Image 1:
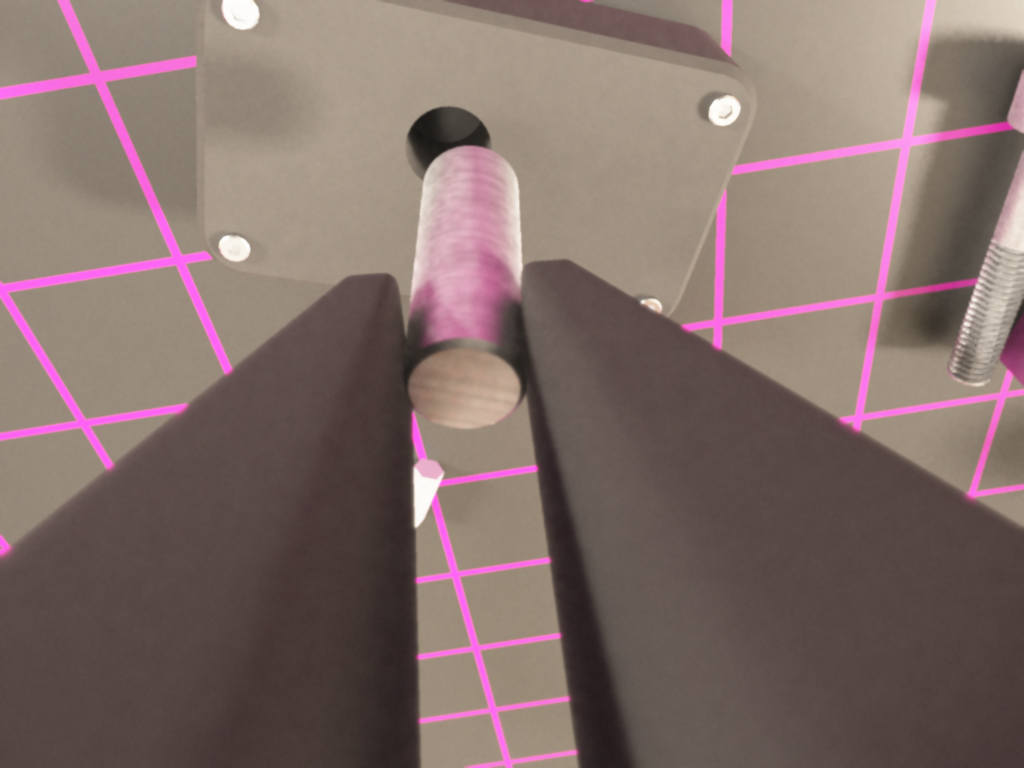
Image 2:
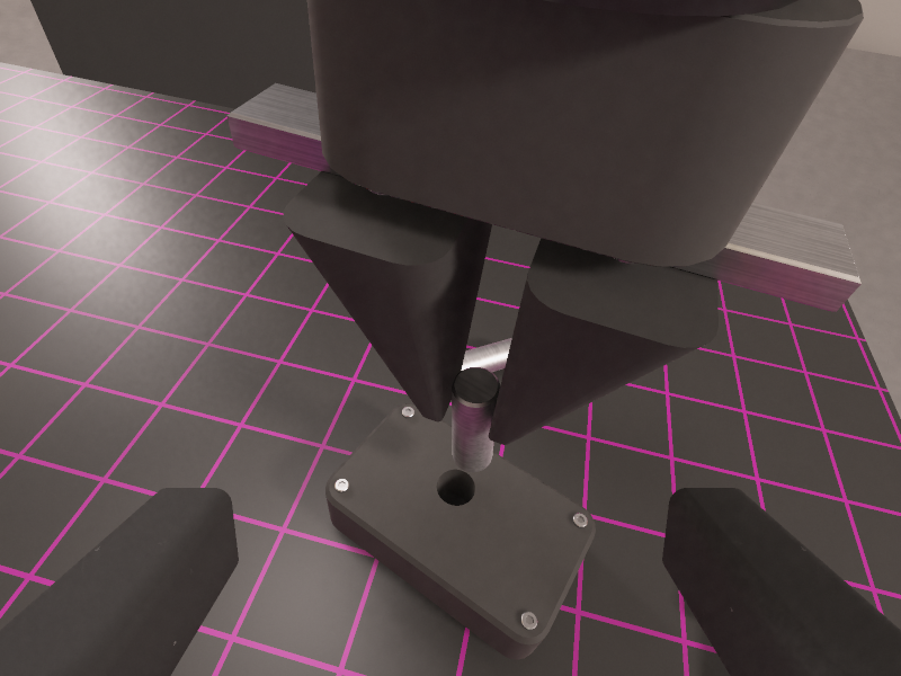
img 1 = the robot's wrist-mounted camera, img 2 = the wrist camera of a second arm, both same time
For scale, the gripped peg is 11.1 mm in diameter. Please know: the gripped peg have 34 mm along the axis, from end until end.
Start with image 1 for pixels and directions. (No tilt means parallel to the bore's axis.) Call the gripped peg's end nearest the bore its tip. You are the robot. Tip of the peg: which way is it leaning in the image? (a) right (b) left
a
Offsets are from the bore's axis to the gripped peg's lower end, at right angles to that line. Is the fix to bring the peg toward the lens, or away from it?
Away from the lens, 2.2 mm.
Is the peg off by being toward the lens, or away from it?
Toward the lens, 2.2 mm.
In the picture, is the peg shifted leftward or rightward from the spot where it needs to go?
It's shifted rightward.
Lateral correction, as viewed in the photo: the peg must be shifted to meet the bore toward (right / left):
Left
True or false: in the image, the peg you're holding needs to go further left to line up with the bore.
True
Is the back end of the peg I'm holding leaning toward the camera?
No.
